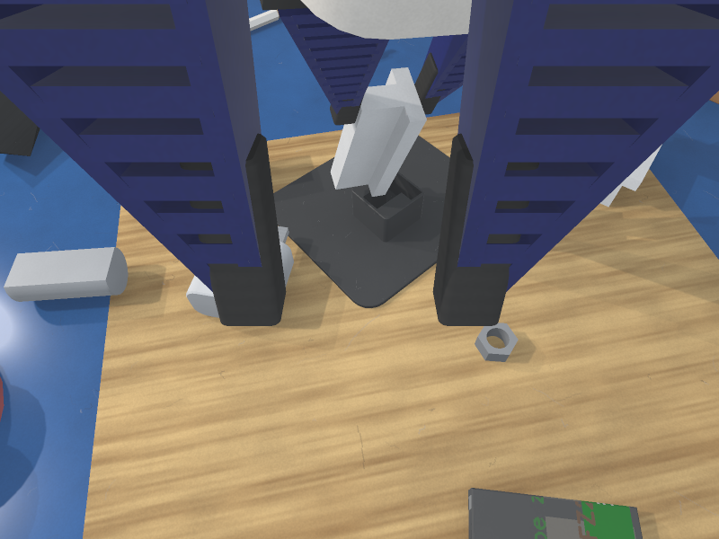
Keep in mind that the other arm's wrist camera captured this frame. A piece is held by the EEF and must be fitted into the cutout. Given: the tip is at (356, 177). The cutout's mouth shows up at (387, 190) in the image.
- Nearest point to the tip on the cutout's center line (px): (388, 175)
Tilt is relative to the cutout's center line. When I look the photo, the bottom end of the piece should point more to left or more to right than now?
right
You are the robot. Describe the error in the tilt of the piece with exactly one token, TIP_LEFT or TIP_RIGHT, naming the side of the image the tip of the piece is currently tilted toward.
TIP_LEFT
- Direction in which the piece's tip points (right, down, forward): [-0.20, 0.31, 0.93]
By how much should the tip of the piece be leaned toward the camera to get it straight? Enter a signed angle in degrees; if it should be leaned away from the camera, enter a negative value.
15°
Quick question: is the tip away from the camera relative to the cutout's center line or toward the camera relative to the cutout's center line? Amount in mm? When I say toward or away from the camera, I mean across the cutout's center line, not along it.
Toward, 1.1 mm
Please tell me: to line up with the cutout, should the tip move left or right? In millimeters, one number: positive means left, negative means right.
-16.7
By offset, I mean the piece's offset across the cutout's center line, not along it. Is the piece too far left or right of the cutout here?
left
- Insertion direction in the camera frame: [0.02, 0.56, 0.83]
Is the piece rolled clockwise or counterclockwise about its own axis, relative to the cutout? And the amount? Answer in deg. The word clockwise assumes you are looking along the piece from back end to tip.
Clockwise, 23°
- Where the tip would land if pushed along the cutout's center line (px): (356, 192)
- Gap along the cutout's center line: 11.3 mm
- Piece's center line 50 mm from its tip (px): (379, 118)
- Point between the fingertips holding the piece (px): (381, 110)
